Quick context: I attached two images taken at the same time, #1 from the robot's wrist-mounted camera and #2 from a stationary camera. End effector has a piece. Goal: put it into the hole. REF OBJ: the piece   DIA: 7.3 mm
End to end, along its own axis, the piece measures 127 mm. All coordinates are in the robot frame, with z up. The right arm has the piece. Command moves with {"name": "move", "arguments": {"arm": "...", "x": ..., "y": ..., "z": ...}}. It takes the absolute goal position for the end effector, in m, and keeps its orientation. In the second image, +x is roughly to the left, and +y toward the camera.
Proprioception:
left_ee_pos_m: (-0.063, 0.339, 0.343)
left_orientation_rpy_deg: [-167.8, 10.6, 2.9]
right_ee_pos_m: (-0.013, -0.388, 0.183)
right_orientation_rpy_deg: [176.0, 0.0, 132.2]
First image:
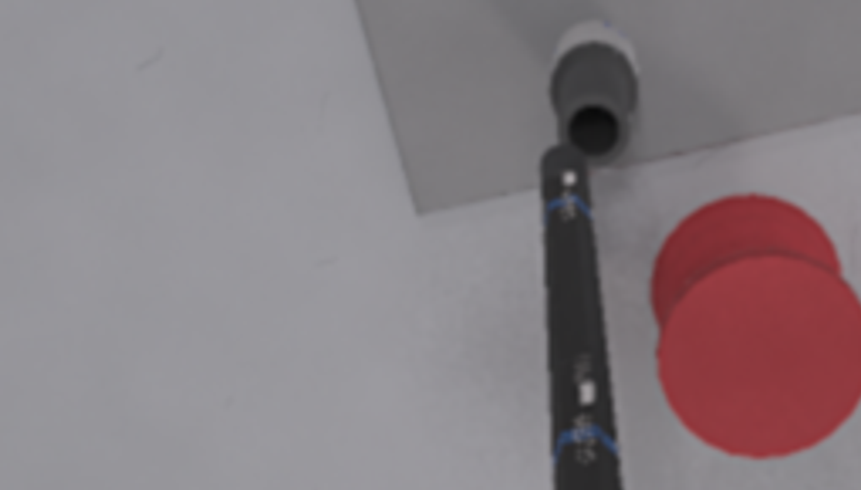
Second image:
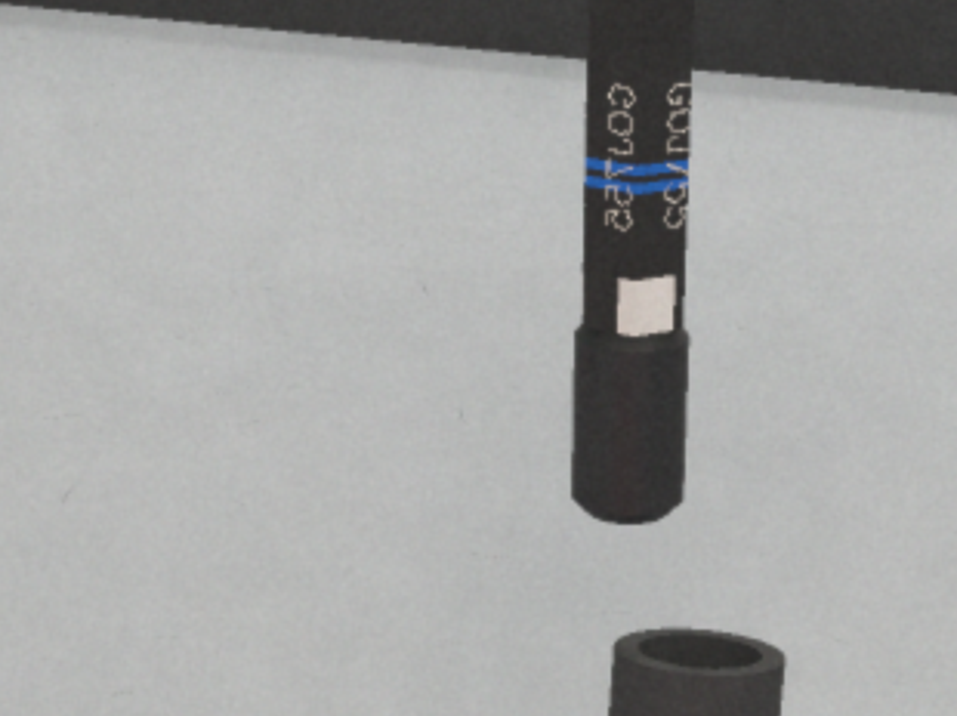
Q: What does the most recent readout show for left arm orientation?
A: [-167.8, 10.6, 2.9]

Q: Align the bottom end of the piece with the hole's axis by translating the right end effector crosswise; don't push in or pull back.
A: {"name": "move", "arguments": {"arm": "right", "x": -0.018, "y": -0.387, "z": 0.183}}
